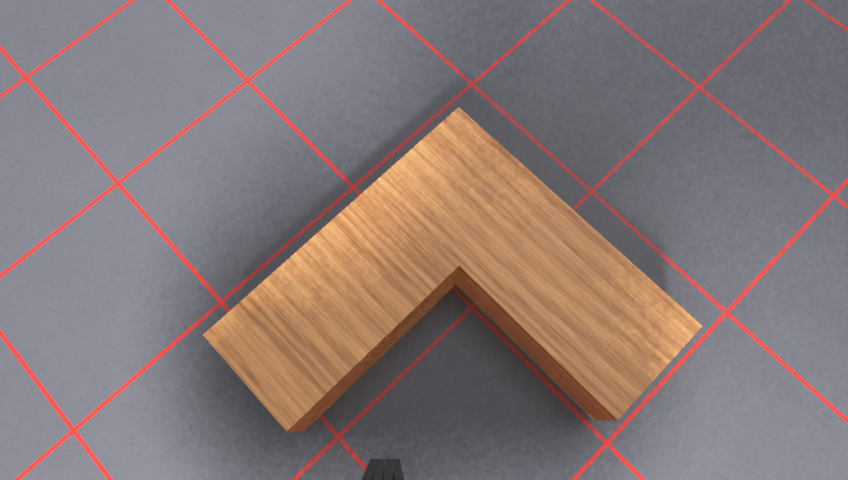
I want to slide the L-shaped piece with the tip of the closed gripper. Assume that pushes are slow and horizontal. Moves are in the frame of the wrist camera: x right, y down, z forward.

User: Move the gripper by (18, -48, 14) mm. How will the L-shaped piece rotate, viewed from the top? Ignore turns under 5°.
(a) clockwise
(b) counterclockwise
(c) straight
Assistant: c

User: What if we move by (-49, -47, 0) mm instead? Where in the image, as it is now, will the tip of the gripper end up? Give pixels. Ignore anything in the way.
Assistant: (160, 253)

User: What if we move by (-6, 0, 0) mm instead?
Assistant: (359, 469)
